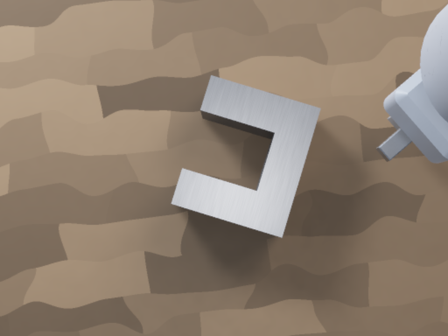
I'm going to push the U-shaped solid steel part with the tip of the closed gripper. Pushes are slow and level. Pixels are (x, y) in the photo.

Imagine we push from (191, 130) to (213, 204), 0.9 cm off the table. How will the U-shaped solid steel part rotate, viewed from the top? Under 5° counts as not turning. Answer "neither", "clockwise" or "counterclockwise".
counterclockwise
